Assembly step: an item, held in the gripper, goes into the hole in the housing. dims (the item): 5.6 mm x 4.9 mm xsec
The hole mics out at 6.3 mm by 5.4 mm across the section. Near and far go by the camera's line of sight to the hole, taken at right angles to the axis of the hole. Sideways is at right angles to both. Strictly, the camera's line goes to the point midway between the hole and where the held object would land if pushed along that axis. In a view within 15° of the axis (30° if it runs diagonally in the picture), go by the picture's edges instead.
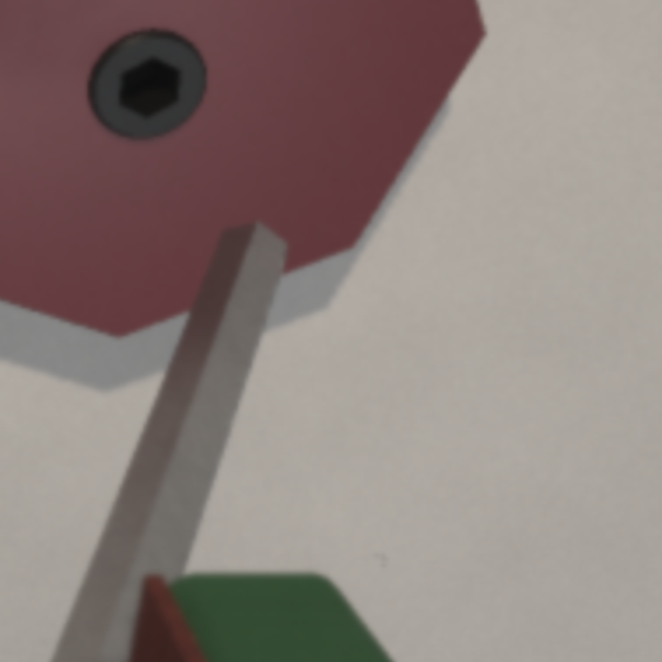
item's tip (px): (252, 251)
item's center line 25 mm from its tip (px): (196, 406)
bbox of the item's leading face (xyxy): [218, 220, 287, 281]
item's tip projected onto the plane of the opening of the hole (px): (142, 104)
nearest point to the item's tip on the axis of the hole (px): (262, 231)

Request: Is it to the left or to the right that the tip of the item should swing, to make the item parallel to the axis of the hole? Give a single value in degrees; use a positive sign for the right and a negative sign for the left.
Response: -21

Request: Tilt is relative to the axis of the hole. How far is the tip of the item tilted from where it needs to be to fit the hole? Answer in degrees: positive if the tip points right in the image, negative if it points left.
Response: +21°
